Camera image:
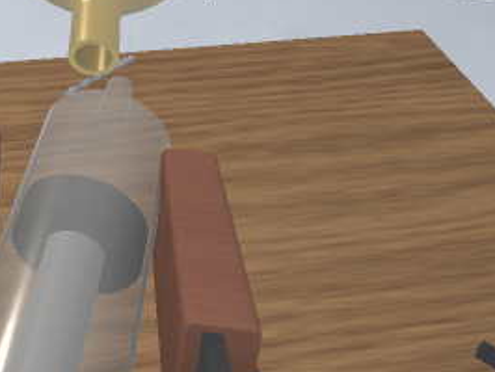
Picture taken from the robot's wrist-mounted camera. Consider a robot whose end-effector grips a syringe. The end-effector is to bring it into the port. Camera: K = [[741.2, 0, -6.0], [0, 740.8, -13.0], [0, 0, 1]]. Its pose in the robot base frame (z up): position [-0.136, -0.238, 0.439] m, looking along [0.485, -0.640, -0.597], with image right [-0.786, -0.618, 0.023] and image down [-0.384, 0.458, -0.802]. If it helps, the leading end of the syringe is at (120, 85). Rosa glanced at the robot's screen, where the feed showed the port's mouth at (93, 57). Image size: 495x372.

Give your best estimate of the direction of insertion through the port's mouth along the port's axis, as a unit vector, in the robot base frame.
[0.49, -0.87, 0.04]
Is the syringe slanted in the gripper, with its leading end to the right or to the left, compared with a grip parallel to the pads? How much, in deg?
9° right
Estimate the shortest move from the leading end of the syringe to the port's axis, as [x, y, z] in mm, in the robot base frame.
[4.9, 2.7, -0.9]
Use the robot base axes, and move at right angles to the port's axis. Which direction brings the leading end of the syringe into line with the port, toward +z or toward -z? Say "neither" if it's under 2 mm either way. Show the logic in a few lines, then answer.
Move to the right ≈ -5.6 mm, along [-0.87, -0.49, 0.08]
Move away from the viewer ≈ 0.5 mm, along [-0.05, -0.07, -1.00]
z: -5.6 × 0.08 + 0.5 × -1.0 = -0.9 mm
Answer: neither
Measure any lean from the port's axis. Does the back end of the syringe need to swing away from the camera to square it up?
Yes
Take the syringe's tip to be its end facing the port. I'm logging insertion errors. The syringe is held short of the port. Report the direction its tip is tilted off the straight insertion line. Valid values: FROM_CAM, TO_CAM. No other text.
FROM_CAM
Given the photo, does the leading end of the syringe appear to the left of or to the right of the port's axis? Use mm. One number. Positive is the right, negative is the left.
5.6
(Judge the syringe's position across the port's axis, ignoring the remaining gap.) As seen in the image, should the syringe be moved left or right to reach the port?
Left
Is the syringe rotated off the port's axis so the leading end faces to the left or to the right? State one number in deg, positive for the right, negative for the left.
9
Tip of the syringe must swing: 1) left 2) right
1
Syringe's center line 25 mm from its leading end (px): (94, 180)
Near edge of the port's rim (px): (93, 43)
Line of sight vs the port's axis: 44°
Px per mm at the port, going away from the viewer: 3.5
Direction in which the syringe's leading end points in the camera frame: [0.31, -0.54, 0.79]
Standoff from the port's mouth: 7.9 mm
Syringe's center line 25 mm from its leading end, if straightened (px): (117, 192)
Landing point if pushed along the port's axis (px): (121, 57)
